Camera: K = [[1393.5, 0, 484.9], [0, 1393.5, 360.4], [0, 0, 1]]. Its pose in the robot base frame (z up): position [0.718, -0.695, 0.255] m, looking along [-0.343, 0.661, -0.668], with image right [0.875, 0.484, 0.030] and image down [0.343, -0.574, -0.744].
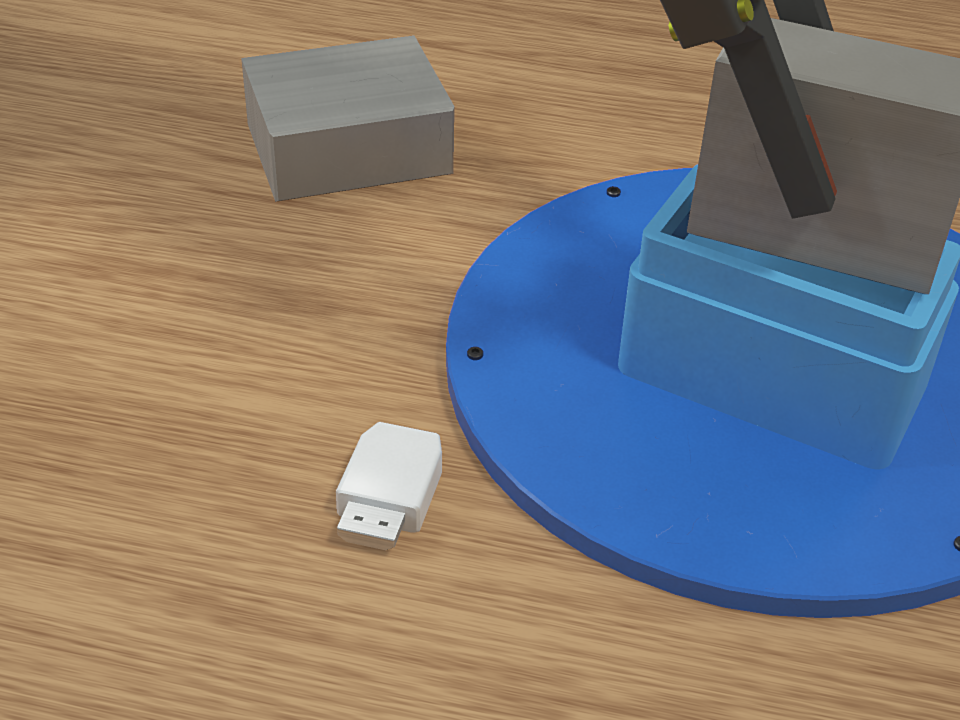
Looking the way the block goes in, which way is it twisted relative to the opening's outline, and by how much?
Counterclockwise, 7°

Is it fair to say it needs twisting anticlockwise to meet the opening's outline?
No

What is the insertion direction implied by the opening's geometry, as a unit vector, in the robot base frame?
[0.00, 0.00, -1.00]

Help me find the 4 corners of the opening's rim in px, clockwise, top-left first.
[710, 178], [935, 250], [905, 309], [670, 230]

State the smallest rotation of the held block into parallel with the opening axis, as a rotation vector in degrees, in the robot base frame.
[1, 0, 0]

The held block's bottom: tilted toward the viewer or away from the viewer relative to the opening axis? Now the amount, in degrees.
toward, 1 degree

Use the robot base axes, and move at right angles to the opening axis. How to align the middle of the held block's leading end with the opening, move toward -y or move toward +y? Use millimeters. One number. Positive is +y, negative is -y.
-0.2

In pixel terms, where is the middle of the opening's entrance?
[802, 240]

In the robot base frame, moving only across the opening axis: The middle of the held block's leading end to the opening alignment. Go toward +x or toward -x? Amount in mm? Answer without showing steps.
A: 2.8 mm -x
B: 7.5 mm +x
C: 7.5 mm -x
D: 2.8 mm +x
A

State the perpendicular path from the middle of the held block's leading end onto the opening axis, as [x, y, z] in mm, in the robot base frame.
[-2.8, -0.2, 0.0]

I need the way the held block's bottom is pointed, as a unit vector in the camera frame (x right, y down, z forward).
[-0.04, 0.76, 0.65]

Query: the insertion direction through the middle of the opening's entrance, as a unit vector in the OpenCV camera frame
[-0.03, 0.74, 0.67]

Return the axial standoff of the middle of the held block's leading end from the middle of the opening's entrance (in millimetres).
1.8 mm

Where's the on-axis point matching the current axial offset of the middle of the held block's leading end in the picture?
[803, 234]

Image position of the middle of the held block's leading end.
[815, 237]

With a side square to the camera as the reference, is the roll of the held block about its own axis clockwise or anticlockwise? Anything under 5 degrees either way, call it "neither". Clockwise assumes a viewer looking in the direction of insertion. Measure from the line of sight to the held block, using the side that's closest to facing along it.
neither
